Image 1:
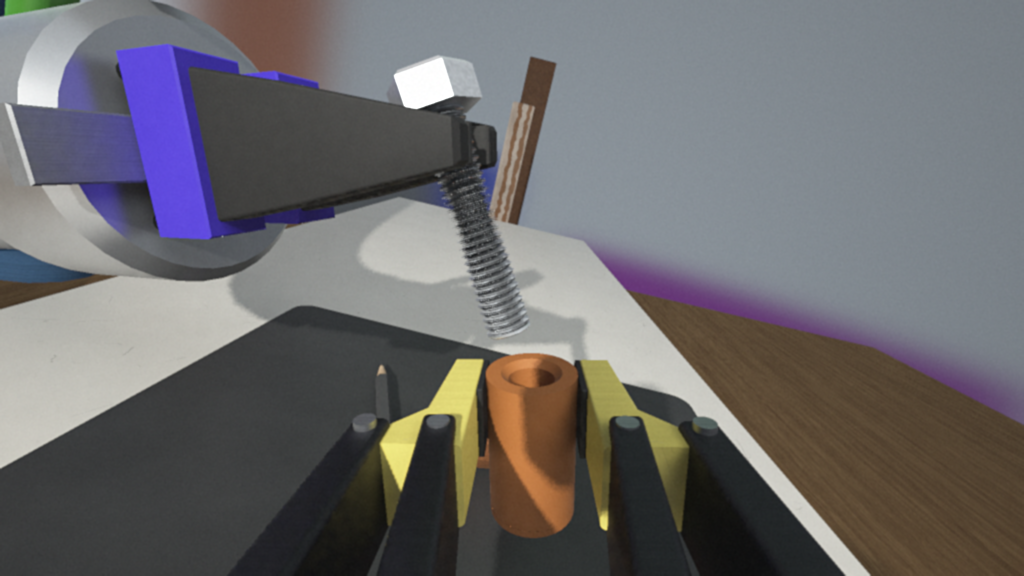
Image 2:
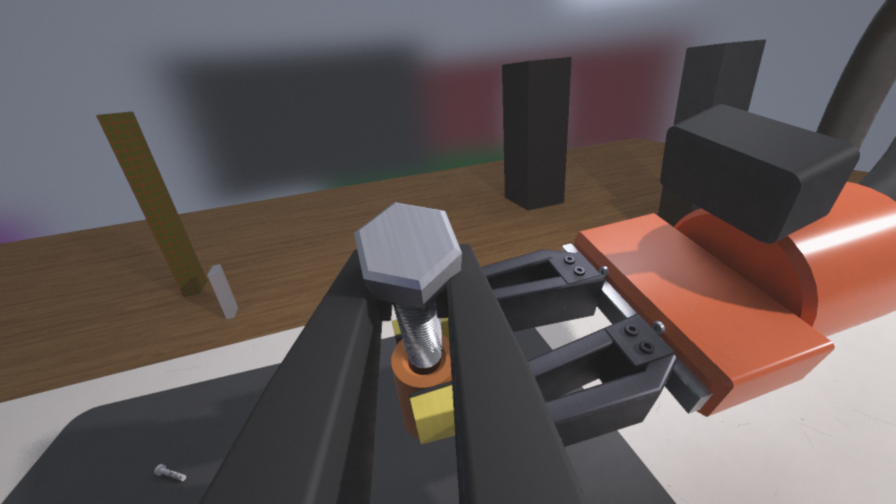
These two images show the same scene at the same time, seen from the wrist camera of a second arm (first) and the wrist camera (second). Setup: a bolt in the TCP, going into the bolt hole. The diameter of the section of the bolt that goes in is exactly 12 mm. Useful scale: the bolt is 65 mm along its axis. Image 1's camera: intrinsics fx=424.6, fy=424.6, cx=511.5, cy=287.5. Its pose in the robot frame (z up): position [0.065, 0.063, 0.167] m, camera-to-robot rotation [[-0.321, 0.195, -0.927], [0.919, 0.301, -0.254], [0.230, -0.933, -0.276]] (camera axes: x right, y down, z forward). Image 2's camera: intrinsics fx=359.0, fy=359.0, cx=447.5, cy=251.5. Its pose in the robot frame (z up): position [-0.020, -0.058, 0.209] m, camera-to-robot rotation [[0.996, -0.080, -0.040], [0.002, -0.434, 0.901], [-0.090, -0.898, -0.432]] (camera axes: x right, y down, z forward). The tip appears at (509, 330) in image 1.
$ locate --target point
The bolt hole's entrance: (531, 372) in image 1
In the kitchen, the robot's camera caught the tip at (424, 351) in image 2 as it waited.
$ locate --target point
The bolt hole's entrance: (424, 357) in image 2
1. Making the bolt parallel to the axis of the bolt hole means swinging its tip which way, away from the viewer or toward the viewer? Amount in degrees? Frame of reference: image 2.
toward, 16.9°
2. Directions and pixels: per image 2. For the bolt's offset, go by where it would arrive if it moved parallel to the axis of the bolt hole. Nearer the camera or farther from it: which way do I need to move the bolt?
Farther from it.
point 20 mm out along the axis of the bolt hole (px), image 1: (531, 300)
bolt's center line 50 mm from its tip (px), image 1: (448, 139)
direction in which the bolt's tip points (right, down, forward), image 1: [0.29, 0.94, 0.18]
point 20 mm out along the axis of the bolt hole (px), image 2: (420, 322)
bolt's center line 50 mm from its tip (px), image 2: (412, 279)
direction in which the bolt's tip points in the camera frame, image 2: [0.00, 0.56, 0.83]
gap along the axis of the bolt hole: 11.6 mm
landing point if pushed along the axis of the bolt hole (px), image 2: (426, 370)
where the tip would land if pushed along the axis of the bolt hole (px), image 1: (510, 370)
